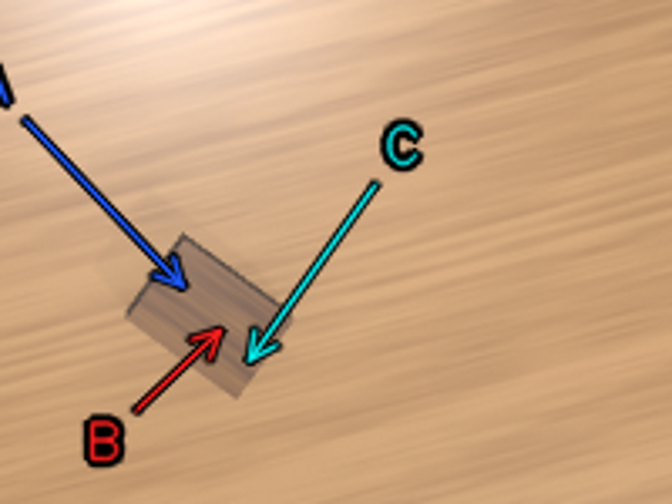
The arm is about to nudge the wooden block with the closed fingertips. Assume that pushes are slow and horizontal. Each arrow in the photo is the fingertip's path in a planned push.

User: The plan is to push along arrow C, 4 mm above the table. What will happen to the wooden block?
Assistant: It slides, and turns clockwise by about 45° (seen from above).
